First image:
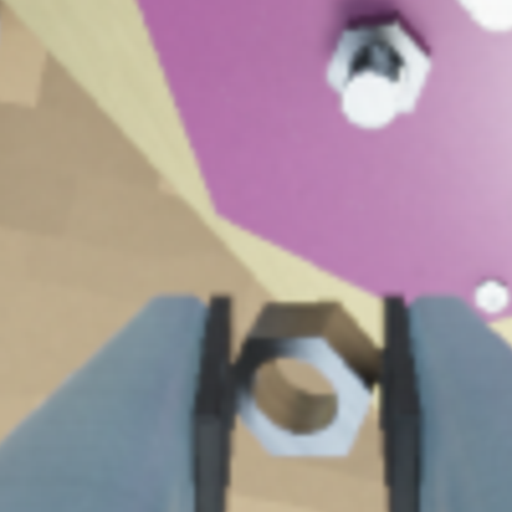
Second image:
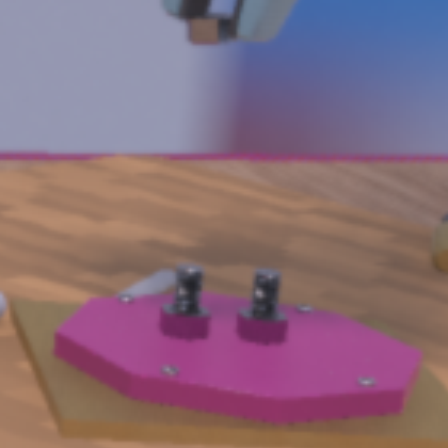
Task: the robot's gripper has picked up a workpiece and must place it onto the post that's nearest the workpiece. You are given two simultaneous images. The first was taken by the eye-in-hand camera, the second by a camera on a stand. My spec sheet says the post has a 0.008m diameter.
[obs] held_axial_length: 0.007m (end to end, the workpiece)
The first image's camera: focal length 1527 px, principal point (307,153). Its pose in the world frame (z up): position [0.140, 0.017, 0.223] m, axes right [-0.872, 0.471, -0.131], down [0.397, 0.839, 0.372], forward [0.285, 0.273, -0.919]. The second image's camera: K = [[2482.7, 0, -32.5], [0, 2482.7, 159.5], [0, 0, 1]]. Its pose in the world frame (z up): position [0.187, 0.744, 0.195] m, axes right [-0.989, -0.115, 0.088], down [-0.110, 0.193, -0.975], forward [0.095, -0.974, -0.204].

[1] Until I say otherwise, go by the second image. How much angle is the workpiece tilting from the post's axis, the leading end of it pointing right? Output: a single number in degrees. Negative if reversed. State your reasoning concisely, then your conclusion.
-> Leading end at (213,41)
10 mm back along its center line: (211,4)
If it were straight, that would be at (217,4)
The difference has a component of 6.2 px left
At about 3.71 px/mm, that's 6.2 / 3.71 = 1.7 mm
Its rear end leans asin(1.7 / 10) = 10° that way, so its leading end points right
Answer: 10
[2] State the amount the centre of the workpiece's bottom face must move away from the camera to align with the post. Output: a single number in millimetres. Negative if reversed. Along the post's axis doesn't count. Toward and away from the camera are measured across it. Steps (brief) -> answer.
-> The second image: leading end at (213,41), post at (190,267)
The first image: leading end at (315,357), post at (369,100)
Let g be the gap along the axis, d the offset away from the second image's camera, and s the offset to the right in the second image
s ≈ -0.6 mm
In the second image it looks 61.6 mm out along the axis: 0.97 g + 0.24 d = 61.6
In the first image it looks 25.1 mm out along the axis: 0.35 g - 0.7 d - 0.63 s = 25.1
Solving: g = 64.3 mm, d = -3.2 mm
Answer: 3.2
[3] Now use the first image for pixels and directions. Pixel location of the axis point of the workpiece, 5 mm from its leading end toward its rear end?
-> (300,386)
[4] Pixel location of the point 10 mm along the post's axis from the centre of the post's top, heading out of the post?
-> (362,127)
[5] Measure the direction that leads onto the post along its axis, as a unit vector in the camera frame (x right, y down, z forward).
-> [0.13, -0.37, 0.92]
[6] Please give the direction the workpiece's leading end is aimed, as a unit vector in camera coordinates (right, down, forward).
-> [0.28, -0.42, 0.86]
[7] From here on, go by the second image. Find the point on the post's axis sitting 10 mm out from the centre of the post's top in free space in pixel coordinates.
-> (194,232)
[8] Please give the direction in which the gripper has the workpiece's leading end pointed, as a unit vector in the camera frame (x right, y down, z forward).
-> [0.08, 0.98, 0.17]
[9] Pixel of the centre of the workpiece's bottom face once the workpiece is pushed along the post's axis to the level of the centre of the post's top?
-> (188,269)
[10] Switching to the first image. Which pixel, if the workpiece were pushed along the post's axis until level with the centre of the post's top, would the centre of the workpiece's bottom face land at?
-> (375,121)
